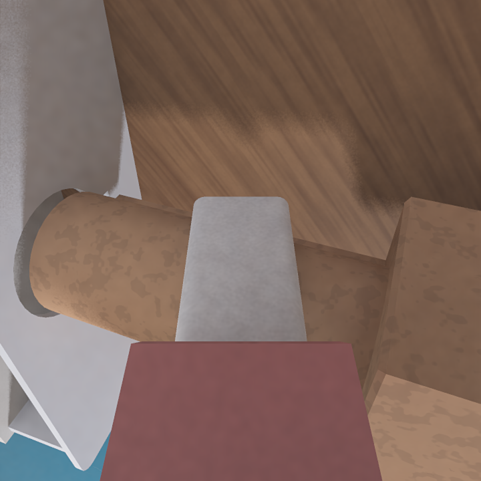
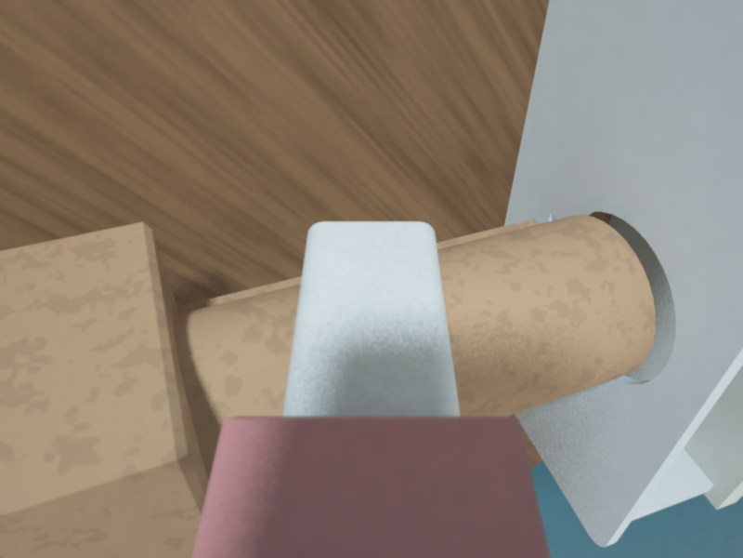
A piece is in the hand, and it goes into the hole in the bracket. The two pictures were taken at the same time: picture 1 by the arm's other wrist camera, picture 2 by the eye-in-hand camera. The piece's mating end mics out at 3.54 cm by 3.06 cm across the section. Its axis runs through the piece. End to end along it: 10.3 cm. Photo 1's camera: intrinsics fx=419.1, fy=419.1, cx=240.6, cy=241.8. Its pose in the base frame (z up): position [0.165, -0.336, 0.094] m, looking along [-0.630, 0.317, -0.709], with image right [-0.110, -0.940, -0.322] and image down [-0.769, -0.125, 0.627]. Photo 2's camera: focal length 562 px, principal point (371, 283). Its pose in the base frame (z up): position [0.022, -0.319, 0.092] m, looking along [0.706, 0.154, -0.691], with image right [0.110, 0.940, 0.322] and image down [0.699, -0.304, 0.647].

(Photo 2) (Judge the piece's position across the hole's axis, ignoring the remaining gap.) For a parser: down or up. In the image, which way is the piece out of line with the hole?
up
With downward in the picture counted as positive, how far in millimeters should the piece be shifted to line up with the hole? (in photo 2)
+1 mm
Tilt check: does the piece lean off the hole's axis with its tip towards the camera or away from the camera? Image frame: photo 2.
away
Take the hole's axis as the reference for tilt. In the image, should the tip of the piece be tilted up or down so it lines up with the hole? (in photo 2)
down
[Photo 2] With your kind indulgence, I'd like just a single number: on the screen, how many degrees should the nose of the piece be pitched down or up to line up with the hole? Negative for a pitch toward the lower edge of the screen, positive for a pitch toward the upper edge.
-2°
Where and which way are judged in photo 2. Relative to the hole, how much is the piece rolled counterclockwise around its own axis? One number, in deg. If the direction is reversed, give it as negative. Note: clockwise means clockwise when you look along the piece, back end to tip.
1
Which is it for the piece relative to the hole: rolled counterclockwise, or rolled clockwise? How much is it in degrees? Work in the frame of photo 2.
counterclockwise, 1°
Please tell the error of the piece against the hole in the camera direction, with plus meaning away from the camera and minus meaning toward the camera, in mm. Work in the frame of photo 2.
+1 mm
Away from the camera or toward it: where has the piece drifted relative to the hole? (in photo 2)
Away from it
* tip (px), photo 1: (77, 251)
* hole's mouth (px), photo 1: (65, 253)
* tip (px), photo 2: (591, 295)
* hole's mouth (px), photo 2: (606, 298)
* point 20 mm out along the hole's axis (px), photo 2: (510, 324)
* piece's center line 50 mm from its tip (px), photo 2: (335, 372)
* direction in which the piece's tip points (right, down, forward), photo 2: [0.93, -0.24, 0.27]
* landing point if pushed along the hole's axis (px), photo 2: (602, 292)
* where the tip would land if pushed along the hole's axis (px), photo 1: (69, 249)
